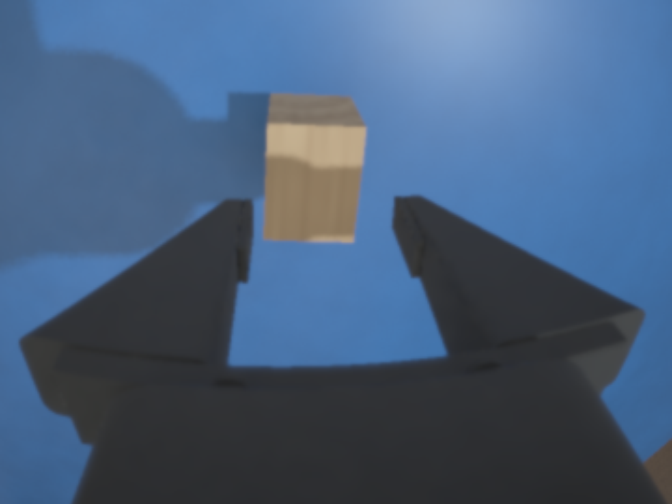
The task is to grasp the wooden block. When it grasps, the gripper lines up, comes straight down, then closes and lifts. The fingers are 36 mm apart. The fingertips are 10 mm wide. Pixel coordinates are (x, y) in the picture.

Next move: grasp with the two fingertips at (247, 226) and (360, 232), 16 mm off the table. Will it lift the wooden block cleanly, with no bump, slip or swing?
No.
